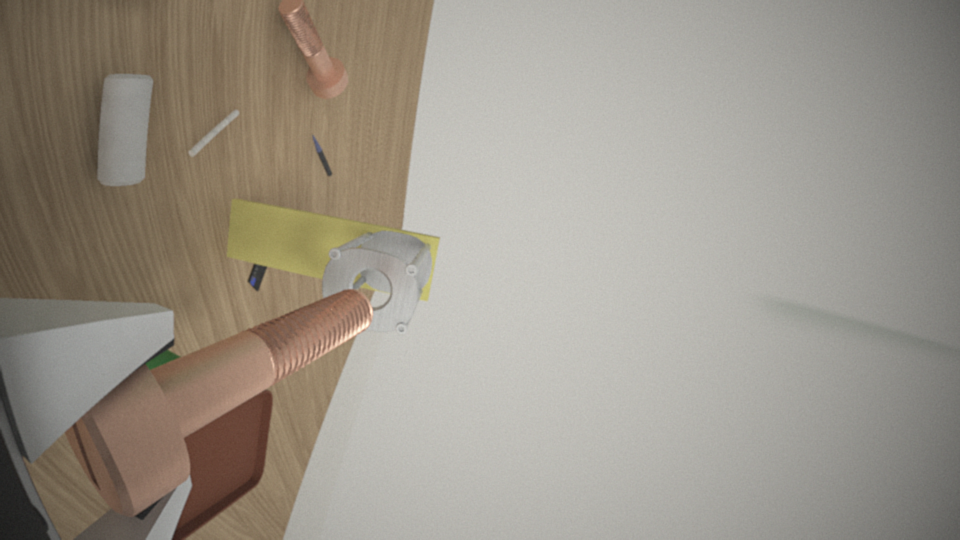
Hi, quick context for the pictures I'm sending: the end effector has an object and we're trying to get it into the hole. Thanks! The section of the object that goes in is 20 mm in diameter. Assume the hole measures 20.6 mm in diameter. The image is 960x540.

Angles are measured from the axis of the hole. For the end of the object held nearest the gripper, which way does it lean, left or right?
left
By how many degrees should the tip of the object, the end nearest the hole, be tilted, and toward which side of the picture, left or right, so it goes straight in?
17° to the left
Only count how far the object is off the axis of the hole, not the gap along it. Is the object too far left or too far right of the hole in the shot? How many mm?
Right, 1.2 mm
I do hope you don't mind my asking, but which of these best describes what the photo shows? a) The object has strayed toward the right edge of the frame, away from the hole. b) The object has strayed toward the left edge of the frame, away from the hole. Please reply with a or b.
a
